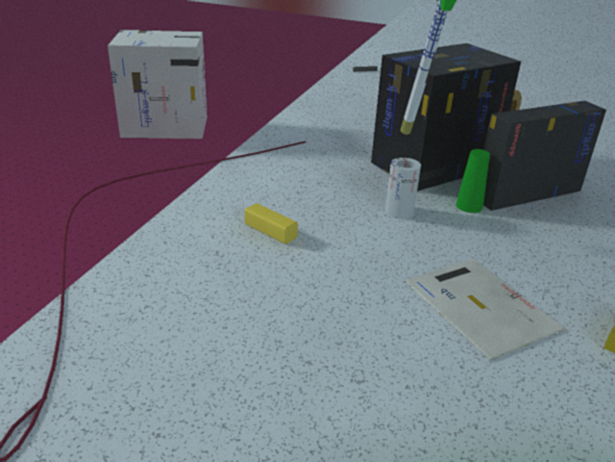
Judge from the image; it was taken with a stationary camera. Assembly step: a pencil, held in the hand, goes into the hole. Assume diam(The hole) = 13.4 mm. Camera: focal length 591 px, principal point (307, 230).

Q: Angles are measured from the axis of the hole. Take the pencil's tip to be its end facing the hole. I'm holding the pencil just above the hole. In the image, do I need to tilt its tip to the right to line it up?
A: Yes
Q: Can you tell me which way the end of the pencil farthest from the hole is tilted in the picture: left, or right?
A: Right
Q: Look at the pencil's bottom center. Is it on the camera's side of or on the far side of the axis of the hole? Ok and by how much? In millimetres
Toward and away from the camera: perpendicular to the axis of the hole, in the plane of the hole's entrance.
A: 10 mm to the camera's side
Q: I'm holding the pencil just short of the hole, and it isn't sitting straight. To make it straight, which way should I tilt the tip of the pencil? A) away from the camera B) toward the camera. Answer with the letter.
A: B
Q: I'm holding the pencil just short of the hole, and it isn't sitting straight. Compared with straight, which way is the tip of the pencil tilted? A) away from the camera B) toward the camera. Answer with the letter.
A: A
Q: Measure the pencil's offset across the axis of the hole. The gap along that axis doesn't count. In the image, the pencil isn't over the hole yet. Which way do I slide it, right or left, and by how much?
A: Right, 3 mm
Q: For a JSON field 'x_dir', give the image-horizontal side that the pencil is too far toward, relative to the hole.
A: left
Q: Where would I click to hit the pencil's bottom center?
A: (405, 131)
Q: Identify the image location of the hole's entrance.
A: (405, 163)
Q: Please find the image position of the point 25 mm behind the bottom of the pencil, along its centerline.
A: (414, 103)
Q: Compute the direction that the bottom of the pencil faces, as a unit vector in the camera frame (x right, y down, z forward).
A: [-0.10, 0.63, 0.77]
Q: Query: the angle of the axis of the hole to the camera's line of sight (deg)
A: 66
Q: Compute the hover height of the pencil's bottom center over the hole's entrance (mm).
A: 29
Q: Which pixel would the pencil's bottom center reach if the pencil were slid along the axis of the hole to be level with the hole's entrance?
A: (400, 169)
